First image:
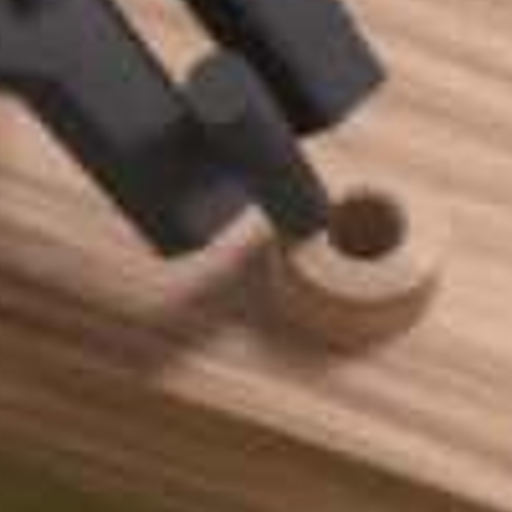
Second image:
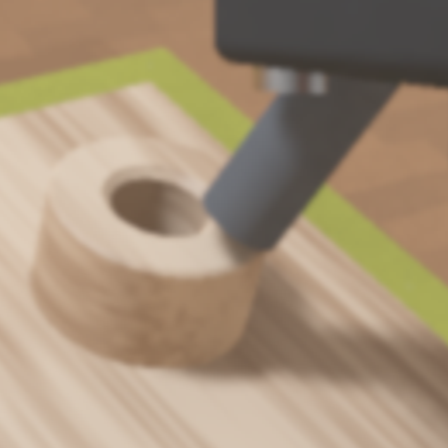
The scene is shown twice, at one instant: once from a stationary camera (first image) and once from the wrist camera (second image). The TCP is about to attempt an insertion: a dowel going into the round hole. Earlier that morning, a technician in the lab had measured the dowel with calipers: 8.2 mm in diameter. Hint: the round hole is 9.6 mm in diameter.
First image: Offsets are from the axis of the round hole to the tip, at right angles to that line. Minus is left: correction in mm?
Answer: 8 mm

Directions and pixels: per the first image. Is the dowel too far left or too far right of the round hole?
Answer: left

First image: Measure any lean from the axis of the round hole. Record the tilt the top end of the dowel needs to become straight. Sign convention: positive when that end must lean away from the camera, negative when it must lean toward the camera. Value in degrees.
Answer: 18.5°

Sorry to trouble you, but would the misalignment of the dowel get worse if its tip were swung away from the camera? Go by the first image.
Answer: Yes

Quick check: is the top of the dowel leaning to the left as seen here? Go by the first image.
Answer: Yes.
